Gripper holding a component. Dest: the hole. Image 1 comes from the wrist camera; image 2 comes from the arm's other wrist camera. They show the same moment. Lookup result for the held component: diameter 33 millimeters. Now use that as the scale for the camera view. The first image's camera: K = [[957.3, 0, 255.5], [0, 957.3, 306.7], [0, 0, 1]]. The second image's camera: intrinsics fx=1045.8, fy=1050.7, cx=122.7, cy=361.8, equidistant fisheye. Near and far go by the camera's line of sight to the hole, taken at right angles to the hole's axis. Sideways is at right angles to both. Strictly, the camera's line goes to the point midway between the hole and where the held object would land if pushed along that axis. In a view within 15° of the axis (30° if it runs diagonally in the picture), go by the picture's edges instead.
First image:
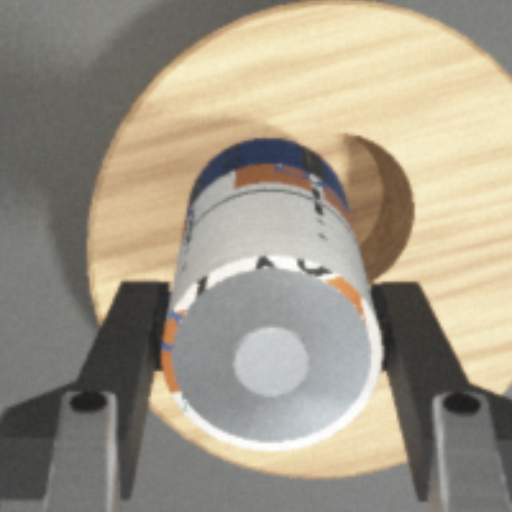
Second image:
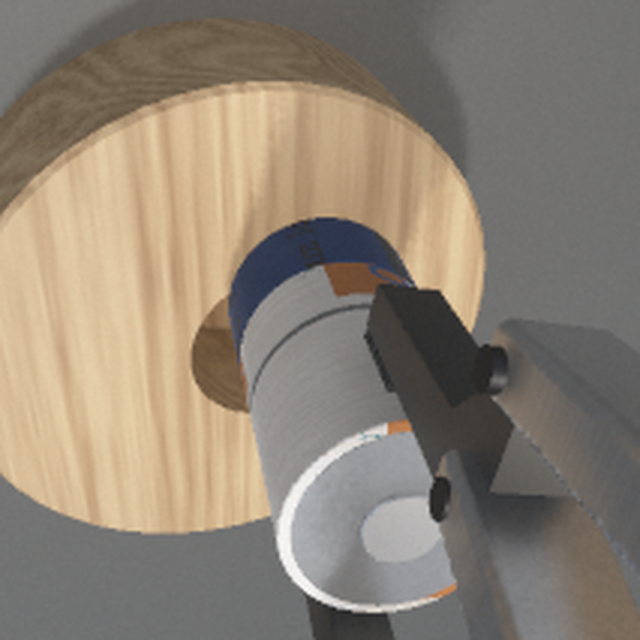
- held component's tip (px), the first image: (267, 215)
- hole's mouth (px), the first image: (336, 214)
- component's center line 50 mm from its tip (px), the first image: (270, 325)
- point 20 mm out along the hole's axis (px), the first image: (356, 230)
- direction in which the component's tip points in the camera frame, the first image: [0.00, -0.44, 0.90]
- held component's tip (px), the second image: (319, 301)
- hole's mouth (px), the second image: (277, 345)
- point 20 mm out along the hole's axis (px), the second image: (312, 414)
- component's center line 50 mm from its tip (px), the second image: (383, 473)
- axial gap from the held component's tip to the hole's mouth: 8.0 mm
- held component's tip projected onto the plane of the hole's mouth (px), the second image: (304, 276)
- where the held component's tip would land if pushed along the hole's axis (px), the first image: (262, 209)
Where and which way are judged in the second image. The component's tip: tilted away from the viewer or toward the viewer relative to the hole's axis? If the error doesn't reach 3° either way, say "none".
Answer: away
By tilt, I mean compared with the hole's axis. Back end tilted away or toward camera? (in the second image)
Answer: toward
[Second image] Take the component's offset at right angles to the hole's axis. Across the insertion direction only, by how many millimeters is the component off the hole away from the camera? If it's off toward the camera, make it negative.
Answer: -12.0 mm
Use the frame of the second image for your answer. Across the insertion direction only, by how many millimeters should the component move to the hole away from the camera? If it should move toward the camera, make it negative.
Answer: +12.0 mm
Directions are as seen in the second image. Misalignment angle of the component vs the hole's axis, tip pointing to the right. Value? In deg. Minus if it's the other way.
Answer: 5.2
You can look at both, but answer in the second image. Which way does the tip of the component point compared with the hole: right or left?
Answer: Right
